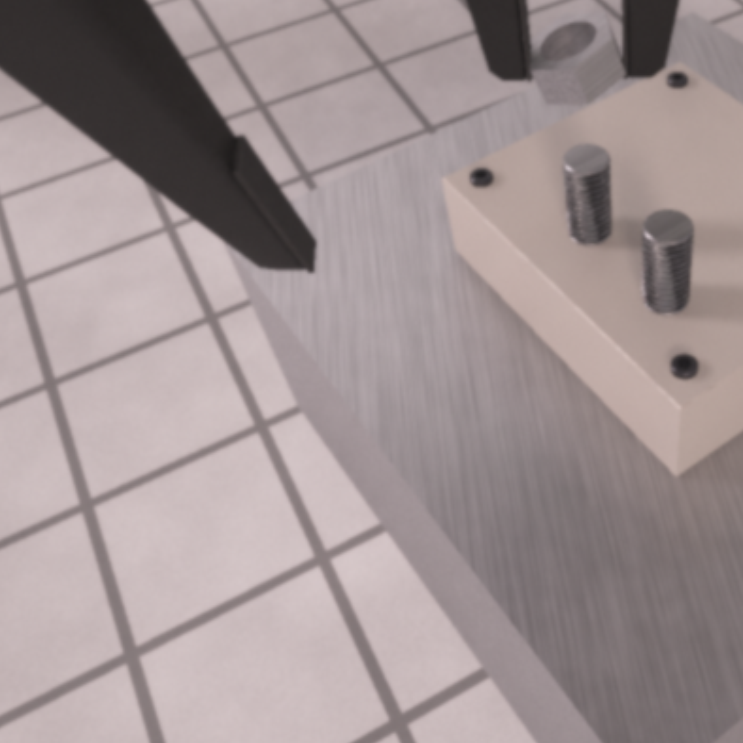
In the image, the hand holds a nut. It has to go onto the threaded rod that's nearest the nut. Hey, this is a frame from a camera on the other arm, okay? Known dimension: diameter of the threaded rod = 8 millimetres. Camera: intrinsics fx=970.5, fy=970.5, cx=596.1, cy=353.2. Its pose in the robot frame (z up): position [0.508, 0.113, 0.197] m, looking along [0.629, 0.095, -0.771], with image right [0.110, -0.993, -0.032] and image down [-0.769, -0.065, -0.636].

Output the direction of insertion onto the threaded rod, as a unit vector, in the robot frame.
[0.00, 0.00, -1.00]
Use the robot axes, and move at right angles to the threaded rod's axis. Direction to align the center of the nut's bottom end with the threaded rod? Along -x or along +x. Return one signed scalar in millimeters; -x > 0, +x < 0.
+2.6
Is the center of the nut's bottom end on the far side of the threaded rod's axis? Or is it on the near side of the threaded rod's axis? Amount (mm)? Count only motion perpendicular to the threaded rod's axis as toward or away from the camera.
2.6 mm to the far side
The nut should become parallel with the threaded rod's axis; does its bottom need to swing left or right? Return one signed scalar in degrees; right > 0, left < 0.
-17.8
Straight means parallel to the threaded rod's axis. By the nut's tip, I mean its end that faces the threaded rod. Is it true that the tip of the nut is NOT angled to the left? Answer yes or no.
yes
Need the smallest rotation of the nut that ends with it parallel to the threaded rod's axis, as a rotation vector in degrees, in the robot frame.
[17, 3, 0]
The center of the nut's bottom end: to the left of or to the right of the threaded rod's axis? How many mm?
0.2 mm right
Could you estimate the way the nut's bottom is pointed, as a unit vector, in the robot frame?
[0.06, -0.30, -0.95]
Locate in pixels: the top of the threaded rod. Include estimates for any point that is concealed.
[586, 157]
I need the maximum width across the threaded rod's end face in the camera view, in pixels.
47
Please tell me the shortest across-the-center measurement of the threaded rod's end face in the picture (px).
30
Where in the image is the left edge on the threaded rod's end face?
[562, 158]
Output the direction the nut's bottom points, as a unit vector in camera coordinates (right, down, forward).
[0.34, 0.58, 0.74]
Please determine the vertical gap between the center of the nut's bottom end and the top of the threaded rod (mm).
13.5
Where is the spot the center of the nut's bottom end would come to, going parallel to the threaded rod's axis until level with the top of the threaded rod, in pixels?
[587, 147]
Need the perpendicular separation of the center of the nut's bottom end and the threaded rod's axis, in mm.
2.6
